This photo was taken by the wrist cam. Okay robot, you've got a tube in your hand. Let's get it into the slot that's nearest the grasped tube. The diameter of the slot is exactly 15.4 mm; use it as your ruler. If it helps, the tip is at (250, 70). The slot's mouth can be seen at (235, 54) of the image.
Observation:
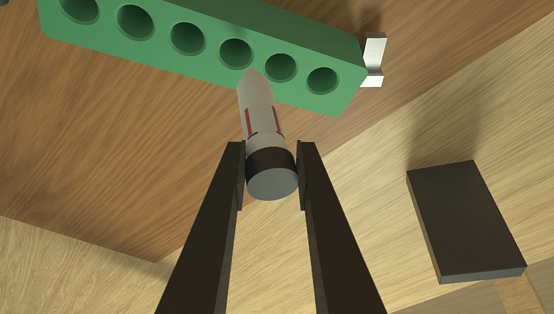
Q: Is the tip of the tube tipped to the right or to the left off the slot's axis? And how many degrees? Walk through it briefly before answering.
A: Tip at (250, 70)
50 mm back along its center line: (266, 149)
If it were straight, that would be at (245, 150)
The difference has a component of 20.8 px to the right
At about 2.74 px/mm, that's 20.8 / 2.74 = 7.6 mm
Its back end leans asin(7.6 / 50) = 9° that way, so its tip points to the left
So: 9 deg left

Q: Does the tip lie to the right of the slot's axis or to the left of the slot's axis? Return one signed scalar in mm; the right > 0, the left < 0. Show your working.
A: Tip at (250, 70), slot at (235, 54)
Gap along the axis ≈ 9.8 mm
Pushed straight in, it lands at (250, 57)
Its miss has a component of 15.7 px to the right
Scale that way ≈ 2.12 px/mm
Offset = 15.7 / 2.12 = 7.4 mm
So: +7.4

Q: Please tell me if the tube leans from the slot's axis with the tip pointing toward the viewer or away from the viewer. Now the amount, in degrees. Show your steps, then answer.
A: Tip at (250, 70)
50 mm back along its center line: (266, 149)
If it were straight, that would be at (245, 150)
The difference has a component of 2.4 px toward the viewer
At about 1.85 px/mm, that's 2.4 / 1.85 = 1.3 mm
Its back end leans asin(1.3 / 50) = 1° that way, so its tip points away from the viewer
So: 1 deg away

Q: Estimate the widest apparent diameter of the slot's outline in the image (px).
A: 33

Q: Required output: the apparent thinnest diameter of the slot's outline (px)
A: 28

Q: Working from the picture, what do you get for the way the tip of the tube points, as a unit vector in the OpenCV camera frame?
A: [-0.17, -0.74, 0.65]

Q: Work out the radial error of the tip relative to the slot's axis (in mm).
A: 7.5
